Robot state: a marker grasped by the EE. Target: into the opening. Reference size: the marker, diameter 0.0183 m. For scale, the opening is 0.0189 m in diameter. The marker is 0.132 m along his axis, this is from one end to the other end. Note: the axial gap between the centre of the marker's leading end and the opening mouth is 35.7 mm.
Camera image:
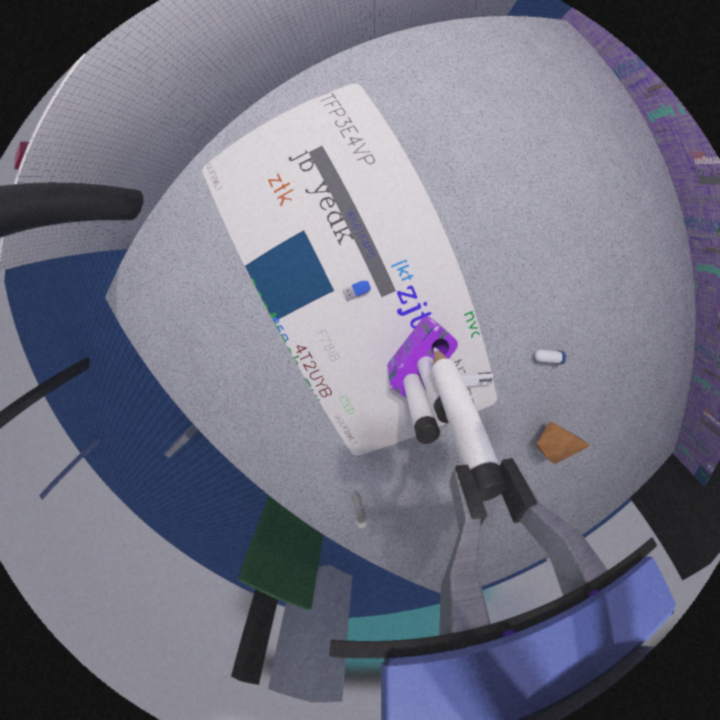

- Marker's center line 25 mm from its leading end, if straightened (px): (442, 359)

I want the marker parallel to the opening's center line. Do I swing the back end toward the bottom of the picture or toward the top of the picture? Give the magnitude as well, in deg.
11.5 degrees up

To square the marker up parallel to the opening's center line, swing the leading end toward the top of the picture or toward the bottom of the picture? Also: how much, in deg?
11.5 degrees down
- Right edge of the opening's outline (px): (449, 347)

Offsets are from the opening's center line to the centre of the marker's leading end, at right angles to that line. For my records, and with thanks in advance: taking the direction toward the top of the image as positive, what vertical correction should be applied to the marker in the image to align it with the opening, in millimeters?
-10.8 mm

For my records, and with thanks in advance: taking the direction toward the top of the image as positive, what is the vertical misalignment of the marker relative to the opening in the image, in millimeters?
+10.8 mm
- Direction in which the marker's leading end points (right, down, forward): [0.02, -0.54, 0.84]
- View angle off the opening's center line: 24.0 degrees
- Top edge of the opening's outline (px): (441, 338)
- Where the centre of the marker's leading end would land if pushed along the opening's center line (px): (426, 336)
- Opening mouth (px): (440, 347)
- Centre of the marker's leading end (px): (435, 348)
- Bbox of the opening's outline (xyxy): [431, 338, 449, 356]
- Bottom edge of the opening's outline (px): (439, 356)
